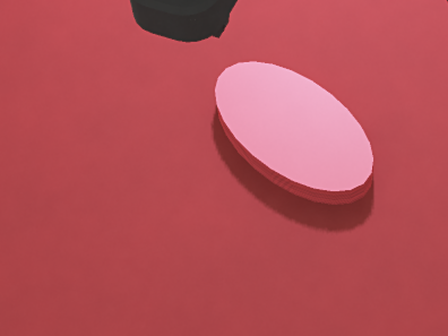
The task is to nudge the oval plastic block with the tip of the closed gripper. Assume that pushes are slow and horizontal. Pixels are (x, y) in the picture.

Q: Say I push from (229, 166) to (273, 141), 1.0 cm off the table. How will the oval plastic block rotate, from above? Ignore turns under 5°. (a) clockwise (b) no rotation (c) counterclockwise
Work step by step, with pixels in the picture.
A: In the picture, it goes mostly right.
The center of mass is at (292, 130).
The push's line passes through the center of mass.
Pushing right, through the center of mass, slides it with almost no turn.
Answer: b
